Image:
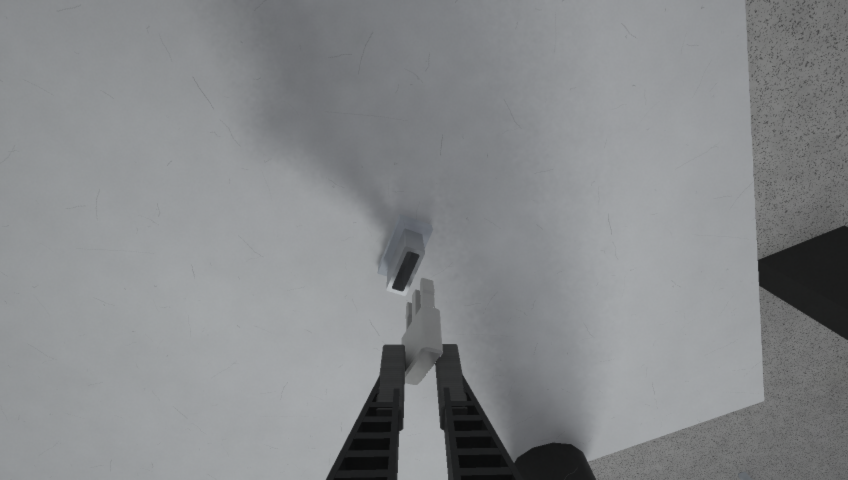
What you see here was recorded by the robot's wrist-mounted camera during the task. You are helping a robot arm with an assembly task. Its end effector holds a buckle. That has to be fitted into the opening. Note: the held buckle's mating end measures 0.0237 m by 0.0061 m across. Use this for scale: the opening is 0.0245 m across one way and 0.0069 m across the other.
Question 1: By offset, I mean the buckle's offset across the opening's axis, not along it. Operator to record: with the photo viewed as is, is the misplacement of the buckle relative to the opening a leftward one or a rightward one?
Rightward
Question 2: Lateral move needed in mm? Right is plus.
-6.4 mm
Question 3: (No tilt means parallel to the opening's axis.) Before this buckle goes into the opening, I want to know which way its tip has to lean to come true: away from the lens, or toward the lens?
Away from the lens
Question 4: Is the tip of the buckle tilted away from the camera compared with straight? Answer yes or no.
no
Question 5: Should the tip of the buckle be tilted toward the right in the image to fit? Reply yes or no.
no
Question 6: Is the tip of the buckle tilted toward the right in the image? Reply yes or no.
yes
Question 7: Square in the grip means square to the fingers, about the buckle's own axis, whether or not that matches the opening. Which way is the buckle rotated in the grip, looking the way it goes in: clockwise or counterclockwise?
clockwise
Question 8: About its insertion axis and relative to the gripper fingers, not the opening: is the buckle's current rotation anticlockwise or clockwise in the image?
clockwise
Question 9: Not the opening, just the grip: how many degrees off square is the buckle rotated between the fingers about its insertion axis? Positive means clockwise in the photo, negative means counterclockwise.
22°
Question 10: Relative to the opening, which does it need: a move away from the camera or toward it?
toward
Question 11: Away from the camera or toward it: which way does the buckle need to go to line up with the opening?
toward
